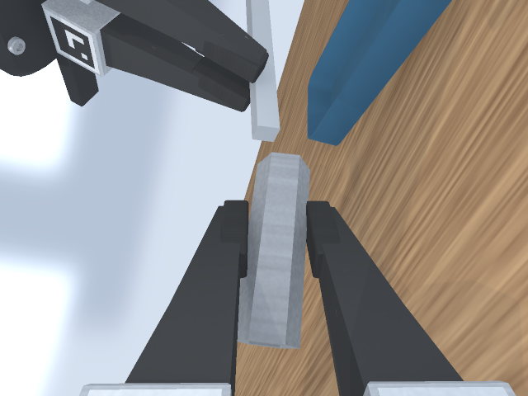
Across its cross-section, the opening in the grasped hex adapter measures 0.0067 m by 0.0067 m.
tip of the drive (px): (265, 134)
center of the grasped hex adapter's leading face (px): (283, 166)
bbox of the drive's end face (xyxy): [251, 125, 280, 142]
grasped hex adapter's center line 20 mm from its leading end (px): (276, 237)
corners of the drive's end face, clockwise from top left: (257, 125), (280, 128), (273, 142), (251, 139)
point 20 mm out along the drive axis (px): (270, 201)
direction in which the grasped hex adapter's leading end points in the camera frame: [0.11, -0.88, 0.47]
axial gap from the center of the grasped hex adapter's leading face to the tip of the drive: 10 mm
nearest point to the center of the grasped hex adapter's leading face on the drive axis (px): (267, 165)
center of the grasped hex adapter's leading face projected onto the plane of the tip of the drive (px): (281, 134)
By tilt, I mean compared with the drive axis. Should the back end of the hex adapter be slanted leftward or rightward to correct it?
It should be slanted rightward.
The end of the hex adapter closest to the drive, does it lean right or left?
It leans right.
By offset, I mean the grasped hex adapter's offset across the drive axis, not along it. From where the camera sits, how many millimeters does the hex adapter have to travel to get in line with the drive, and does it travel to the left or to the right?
4 mm, to the left
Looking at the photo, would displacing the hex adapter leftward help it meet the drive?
Yes
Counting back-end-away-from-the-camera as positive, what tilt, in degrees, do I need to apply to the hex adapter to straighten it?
4 degrees
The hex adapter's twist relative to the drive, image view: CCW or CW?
CCW
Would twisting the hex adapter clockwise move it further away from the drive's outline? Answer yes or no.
No
